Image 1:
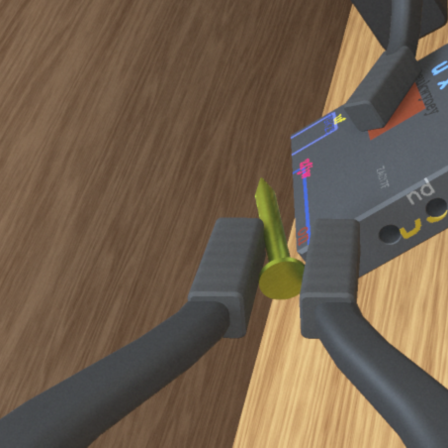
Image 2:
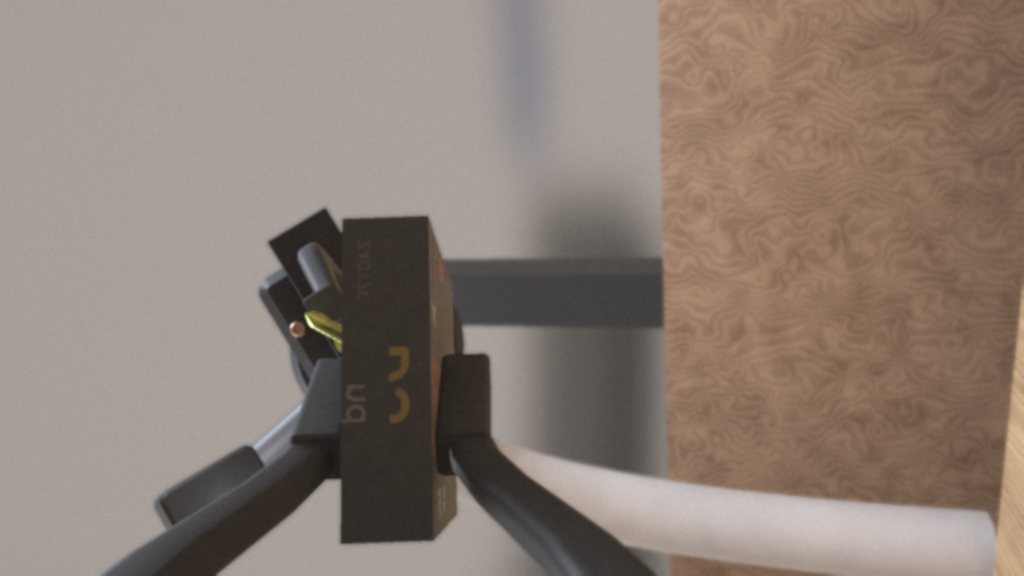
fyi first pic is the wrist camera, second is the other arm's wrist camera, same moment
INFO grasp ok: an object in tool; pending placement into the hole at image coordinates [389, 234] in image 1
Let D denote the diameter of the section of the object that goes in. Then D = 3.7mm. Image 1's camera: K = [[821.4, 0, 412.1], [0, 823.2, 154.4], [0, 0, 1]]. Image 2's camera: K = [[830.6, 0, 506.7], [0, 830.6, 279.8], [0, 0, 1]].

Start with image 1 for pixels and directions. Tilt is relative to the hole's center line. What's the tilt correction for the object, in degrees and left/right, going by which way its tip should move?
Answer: 7° right

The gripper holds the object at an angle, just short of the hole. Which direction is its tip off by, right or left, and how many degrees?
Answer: Left, 7 degrees

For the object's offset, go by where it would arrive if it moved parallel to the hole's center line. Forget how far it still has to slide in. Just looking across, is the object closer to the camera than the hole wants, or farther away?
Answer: closer

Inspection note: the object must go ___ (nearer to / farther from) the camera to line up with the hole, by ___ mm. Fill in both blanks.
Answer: Farther from, 17.5 mm

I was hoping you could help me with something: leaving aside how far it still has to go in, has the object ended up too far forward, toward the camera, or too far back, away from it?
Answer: forward

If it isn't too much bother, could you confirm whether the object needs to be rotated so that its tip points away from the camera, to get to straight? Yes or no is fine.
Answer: Yes

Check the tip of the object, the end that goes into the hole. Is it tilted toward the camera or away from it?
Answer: Toward the camera

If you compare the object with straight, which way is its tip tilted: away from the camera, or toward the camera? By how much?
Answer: Toward the camera, 6 degrees

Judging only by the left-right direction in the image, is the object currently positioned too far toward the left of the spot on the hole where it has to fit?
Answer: Yes

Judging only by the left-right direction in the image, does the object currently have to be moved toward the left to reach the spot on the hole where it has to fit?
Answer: No
